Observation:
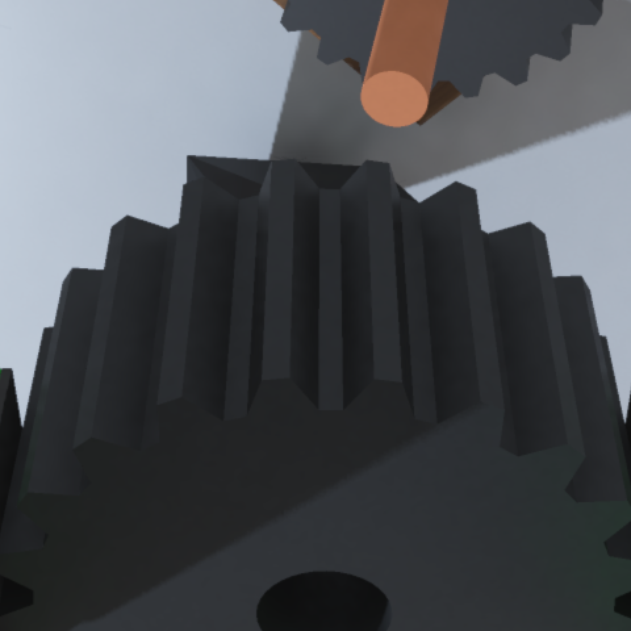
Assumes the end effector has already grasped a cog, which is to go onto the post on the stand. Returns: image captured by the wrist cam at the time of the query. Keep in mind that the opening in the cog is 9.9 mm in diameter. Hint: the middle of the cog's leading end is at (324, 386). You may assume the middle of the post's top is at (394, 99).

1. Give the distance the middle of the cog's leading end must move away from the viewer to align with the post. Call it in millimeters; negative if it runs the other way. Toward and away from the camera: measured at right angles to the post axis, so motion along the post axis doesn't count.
3.0
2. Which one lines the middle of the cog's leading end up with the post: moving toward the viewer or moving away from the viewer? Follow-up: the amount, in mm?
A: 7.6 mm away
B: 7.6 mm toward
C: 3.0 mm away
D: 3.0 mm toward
C
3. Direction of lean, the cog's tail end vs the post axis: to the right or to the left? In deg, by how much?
Right, 9 degrees
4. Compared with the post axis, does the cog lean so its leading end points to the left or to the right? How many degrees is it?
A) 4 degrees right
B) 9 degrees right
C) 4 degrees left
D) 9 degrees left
D
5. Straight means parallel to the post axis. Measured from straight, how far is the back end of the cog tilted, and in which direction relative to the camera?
3°, toward the camera
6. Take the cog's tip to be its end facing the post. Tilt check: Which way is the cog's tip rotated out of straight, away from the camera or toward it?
The tip is rotated 3° away from the camera.
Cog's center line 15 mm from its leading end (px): (324, 524)
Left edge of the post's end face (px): (361, 91)
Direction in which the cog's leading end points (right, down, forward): [0.00, -0.61, 0.79]
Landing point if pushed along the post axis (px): (396, 76)
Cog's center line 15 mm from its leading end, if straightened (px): (291, 525)
